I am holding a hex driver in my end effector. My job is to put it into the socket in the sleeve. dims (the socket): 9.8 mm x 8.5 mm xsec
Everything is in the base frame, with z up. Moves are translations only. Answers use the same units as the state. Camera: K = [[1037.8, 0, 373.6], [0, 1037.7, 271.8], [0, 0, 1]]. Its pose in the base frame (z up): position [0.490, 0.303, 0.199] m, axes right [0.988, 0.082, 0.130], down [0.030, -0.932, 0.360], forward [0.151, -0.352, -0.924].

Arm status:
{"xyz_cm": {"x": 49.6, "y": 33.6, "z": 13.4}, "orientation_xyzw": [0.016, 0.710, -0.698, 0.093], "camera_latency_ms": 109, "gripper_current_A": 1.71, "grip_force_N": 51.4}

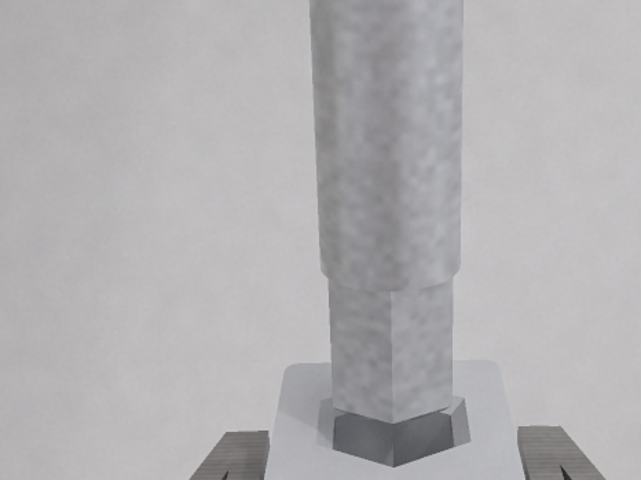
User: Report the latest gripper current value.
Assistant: 1.71 A
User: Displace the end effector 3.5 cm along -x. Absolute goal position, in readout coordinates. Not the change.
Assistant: {"x": 46.1, "y": 33.6, "z": 13.4}
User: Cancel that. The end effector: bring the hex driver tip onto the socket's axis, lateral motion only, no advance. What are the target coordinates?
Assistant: {"x": 49.6, "y": 33.6, "z": 13.4}
